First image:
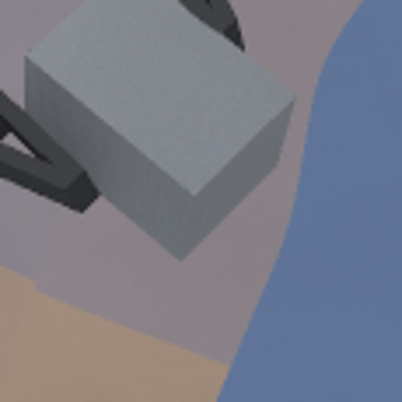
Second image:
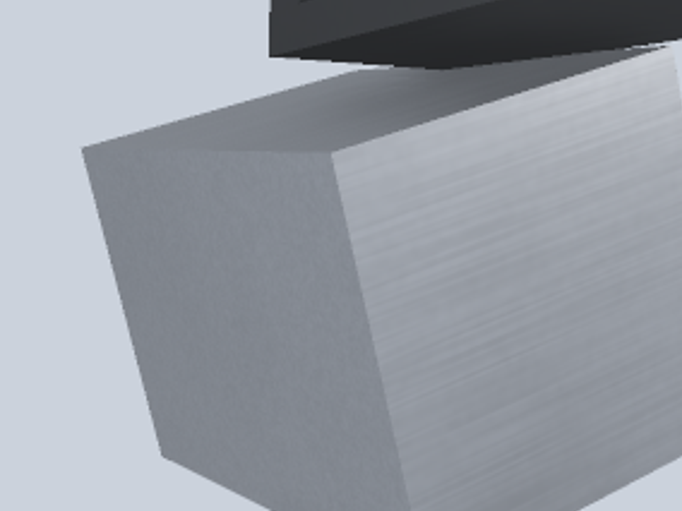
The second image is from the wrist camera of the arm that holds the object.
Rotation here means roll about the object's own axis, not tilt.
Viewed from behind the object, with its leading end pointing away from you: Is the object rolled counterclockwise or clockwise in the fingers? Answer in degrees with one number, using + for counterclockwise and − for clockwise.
17
